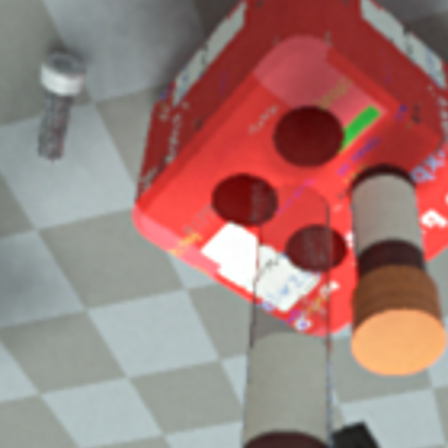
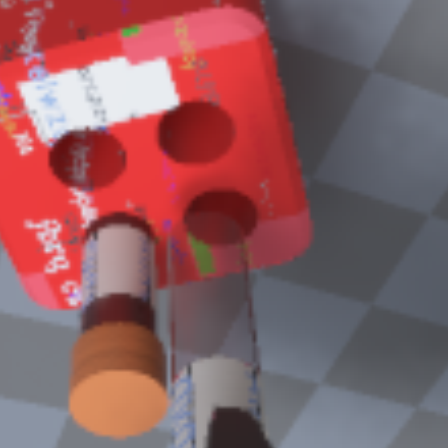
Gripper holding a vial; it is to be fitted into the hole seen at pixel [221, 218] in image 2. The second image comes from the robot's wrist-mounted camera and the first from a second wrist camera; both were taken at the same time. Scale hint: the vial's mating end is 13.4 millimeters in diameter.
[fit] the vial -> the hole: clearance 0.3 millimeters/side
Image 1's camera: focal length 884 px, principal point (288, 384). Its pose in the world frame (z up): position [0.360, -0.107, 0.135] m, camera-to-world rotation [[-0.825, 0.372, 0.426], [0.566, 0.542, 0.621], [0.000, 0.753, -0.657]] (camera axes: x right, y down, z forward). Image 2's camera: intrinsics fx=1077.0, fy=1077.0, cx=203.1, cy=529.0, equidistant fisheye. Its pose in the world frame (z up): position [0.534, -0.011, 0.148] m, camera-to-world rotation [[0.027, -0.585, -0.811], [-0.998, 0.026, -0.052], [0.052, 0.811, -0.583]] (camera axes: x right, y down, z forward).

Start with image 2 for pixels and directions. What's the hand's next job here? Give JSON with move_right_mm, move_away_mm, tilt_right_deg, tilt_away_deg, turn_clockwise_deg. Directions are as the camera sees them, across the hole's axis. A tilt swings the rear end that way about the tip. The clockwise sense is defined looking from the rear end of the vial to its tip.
{"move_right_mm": 3.1, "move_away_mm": 6.2, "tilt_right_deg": 0, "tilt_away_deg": 2, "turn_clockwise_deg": 0}
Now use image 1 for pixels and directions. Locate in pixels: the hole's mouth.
(308, 137)
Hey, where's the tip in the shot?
(294, 209)
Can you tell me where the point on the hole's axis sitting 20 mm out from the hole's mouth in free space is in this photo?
(310, 202)
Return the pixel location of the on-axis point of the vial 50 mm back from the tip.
(287, 425)
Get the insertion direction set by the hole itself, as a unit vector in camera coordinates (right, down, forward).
[0.00, -0.75, 0.66]
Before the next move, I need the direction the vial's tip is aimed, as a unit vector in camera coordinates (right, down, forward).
[0.03, -0.77, 0.63]
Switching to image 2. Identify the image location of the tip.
(205, 239)
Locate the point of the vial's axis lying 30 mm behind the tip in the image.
(214, 356)
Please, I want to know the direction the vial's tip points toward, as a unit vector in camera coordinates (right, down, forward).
[-0.04, -0.79, 0.61]
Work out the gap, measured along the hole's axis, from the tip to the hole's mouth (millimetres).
13.7 mm
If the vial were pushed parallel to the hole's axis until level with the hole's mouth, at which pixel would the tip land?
(201, 193)
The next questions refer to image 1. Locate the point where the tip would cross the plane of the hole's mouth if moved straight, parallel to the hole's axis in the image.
(294, 166)
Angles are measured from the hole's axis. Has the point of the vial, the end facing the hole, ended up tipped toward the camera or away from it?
Toward the camera
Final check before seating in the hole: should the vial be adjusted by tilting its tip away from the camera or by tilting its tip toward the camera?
It should be adjusted by tilting its tip 2° away from the camera.
